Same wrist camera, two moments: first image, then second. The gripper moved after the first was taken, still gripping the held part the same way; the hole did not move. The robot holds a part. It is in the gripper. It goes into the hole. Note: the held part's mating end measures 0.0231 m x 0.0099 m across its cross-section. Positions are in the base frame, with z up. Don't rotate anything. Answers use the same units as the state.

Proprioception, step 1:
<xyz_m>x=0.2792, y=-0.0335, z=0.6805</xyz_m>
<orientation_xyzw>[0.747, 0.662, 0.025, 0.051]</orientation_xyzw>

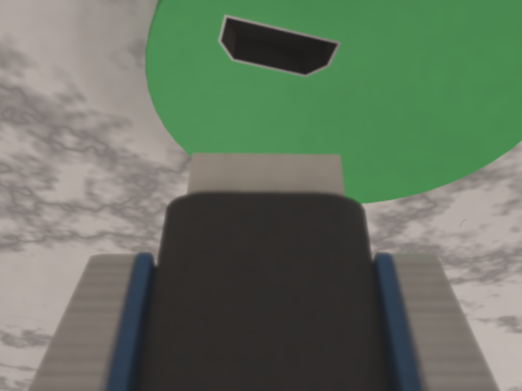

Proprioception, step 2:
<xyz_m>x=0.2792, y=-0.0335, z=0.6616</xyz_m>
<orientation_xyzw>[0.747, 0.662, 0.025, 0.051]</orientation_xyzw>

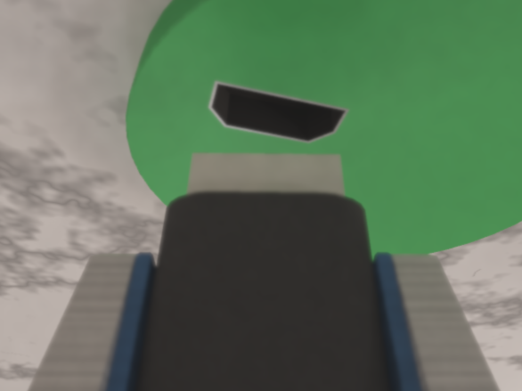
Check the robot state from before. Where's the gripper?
x=0.2792, y=-0.0335, z=0.6616
